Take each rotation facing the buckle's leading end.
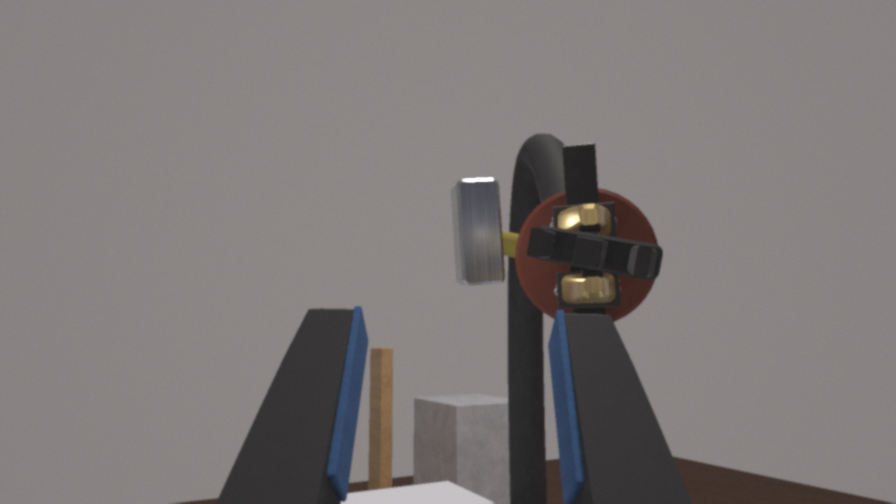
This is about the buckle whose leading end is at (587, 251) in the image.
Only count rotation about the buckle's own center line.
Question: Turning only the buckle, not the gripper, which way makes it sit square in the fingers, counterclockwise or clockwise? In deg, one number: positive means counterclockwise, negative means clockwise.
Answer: 14
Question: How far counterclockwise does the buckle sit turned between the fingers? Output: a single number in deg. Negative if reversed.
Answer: -14
